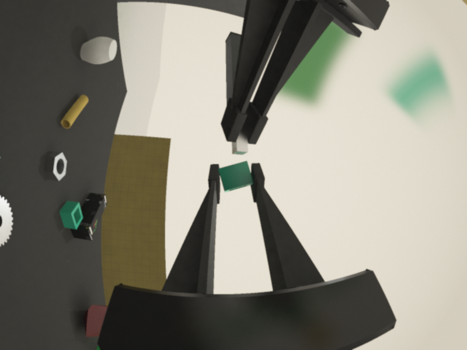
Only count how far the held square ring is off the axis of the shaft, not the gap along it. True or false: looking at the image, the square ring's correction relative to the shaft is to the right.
True
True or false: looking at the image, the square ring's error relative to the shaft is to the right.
False
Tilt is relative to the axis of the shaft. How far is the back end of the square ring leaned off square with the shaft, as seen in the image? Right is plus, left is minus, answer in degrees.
14°
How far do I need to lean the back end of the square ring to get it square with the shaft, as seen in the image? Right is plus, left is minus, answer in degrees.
-14°
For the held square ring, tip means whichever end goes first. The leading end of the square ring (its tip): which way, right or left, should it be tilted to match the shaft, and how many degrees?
Right, 14°
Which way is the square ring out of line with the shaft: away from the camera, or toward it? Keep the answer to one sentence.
It is out of line away from the camera.
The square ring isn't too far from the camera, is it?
Yes, it is.
